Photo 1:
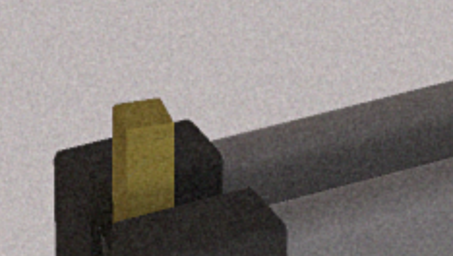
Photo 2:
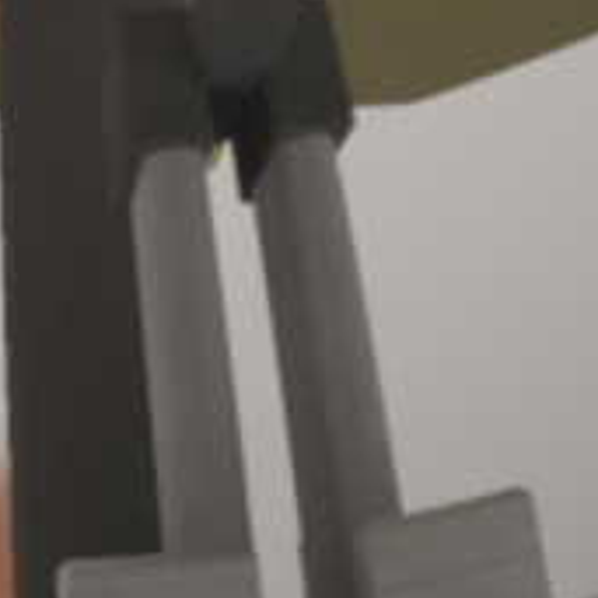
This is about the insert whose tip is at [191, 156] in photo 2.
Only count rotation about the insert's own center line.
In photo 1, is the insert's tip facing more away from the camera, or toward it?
Toward
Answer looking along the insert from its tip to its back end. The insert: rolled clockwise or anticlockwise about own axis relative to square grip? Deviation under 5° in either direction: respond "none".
Clockwise
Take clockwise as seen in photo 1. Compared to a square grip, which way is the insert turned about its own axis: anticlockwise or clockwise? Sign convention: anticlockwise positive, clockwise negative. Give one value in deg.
-9
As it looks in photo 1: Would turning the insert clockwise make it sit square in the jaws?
No
